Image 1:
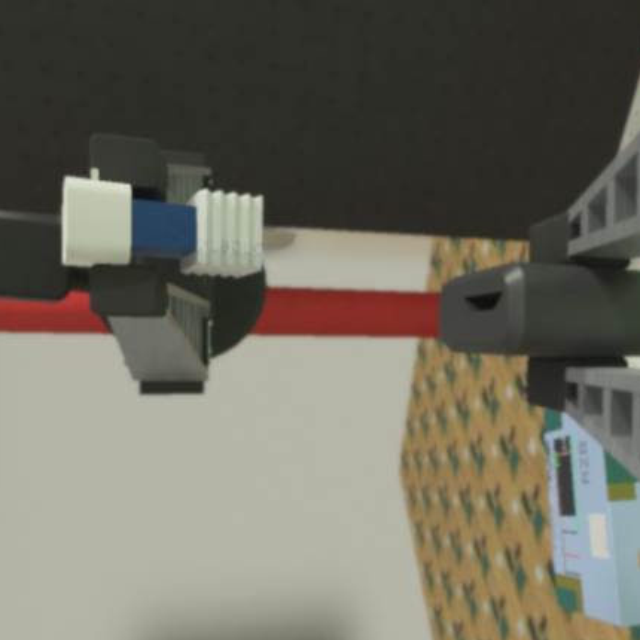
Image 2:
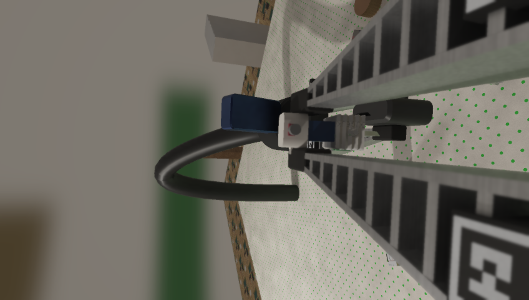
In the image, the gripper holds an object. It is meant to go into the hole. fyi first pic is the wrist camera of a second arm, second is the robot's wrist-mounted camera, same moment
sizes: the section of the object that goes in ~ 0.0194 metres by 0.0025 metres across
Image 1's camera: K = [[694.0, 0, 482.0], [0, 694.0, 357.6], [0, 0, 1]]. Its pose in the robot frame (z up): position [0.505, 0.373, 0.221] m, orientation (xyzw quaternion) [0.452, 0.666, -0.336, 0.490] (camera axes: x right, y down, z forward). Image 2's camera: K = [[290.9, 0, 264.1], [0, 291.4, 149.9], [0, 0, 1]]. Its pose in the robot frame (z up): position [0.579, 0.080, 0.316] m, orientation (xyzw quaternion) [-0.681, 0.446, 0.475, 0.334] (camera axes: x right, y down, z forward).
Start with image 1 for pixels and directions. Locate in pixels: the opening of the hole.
(481, 302)

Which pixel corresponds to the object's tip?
(285, 242)

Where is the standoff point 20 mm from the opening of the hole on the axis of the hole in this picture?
(376, 298)

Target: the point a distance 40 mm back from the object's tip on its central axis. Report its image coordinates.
(100, 225)

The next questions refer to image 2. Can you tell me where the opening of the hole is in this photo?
(362, 114)

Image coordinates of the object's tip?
(371, 134)

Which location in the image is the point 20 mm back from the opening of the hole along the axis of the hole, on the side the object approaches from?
(337, 112)

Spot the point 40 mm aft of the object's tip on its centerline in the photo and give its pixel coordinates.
(294, 130)

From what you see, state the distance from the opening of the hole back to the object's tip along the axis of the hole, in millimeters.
30.6 mm

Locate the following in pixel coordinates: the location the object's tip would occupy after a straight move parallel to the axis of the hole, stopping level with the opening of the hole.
(421, 136)

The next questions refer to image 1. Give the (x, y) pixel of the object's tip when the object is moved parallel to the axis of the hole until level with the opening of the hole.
(406, 250)

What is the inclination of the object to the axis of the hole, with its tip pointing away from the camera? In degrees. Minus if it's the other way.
11

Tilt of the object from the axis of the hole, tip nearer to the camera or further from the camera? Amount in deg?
Further, 11 degrees

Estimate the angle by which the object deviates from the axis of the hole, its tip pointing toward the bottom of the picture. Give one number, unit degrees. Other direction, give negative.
1

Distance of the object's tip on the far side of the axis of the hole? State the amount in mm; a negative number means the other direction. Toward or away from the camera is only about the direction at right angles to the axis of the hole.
57.4

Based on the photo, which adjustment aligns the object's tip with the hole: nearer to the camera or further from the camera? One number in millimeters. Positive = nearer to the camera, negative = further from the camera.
57.4

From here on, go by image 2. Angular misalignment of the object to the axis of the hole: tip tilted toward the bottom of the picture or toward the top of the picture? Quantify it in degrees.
Up, 1 degree

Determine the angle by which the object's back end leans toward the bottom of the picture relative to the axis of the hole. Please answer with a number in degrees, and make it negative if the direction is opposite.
1
